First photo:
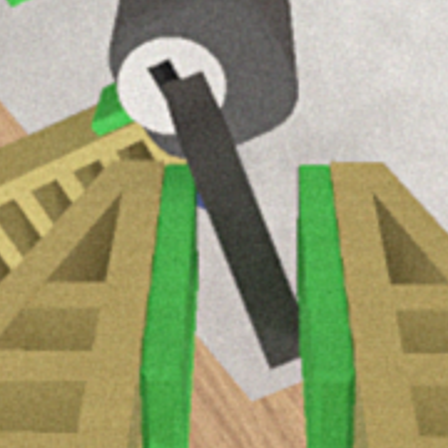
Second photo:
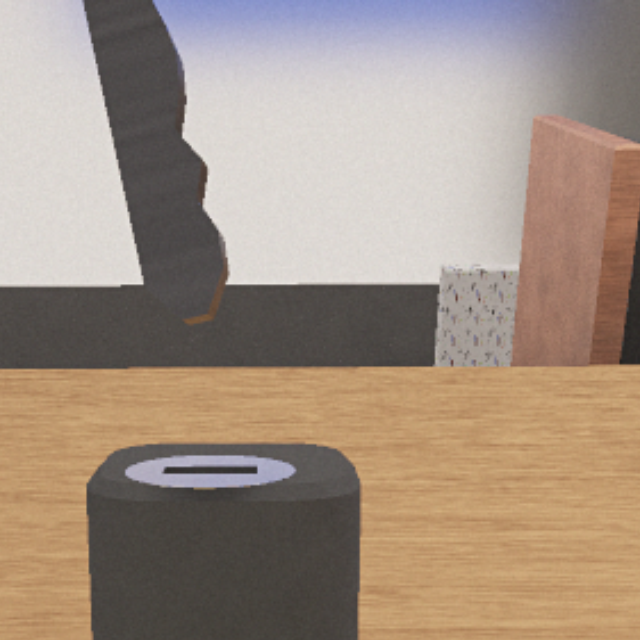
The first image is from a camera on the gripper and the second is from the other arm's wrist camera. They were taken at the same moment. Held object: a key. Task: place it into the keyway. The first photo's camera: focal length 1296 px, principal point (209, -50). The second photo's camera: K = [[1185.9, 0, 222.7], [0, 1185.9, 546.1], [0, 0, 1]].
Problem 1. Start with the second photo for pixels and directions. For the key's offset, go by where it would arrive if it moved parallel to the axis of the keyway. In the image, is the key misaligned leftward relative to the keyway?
Yes

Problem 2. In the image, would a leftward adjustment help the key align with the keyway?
No

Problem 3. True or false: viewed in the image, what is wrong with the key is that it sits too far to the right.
False

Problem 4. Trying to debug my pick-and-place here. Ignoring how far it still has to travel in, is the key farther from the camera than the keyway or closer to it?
Farther

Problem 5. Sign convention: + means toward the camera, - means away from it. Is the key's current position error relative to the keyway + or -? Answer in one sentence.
The error is -.

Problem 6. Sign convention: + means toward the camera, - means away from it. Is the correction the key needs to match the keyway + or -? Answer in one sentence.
The correction is +.

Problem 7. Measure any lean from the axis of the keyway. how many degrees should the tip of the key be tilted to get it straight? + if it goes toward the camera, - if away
-14°

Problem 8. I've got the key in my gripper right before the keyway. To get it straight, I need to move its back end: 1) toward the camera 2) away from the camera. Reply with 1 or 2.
1

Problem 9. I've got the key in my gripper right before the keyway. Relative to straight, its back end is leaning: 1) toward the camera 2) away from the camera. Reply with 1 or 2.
2

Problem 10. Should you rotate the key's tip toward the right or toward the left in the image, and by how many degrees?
Toward the left, 11°

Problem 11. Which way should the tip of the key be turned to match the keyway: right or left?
Left
